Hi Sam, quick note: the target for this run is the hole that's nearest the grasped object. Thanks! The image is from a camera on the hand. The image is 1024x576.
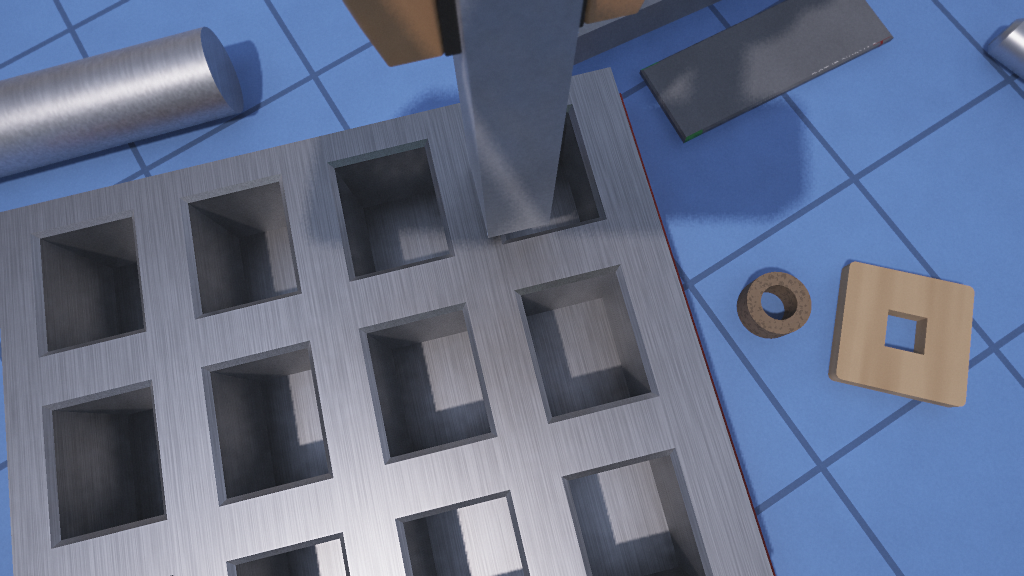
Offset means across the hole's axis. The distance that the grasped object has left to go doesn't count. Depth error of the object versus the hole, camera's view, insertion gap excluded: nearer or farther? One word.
nearer
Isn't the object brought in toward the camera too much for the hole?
Yes
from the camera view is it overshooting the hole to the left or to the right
to the left
